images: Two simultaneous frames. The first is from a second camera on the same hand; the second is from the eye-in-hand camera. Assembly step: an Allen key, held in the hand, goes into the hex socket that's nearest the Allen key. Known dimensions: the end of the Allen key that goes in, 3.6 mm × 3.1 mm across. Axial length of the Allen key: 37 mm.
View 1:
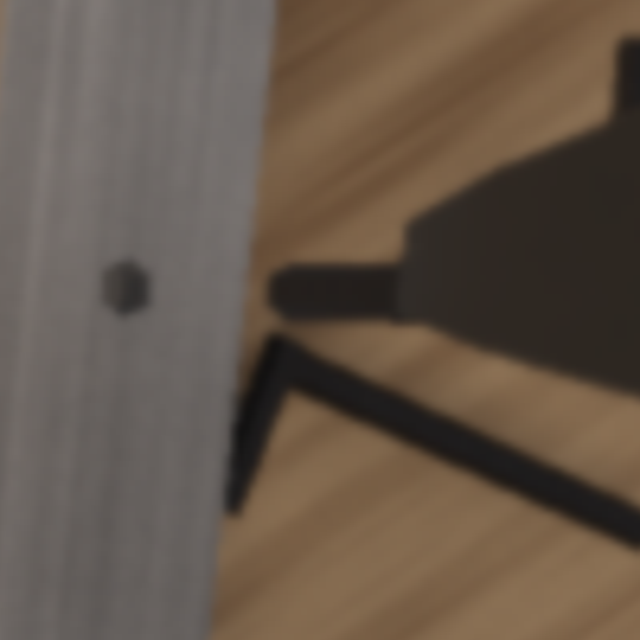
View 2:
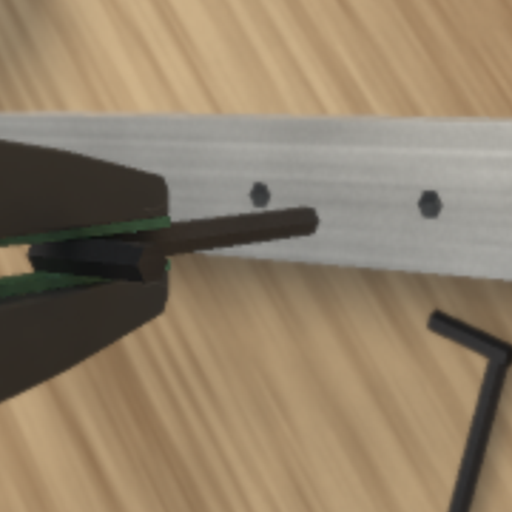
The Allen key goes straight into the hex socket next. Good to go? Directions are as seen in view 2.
Yes. It's lined up and straight, so push it straight in.
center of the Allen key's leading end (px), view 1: [287, 292]
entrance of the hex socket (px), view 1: [126, 288]
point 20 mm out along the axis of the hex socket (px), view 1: [262, 288]
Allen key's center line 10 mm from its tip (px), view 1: [370, 292]
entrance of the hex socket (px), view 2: [429, 204]
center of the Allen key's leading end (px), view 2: [309, 220]
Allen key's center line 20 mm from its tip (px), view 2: [179, 237]
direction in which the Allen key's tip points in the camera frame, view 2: [0.51, 0.00, 0.86]
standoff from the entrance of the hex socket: 23.4 mm
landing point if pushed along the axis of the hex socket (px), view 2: [428, 204]
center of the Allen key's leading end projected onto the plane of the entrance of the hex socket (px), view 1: [125, 290]
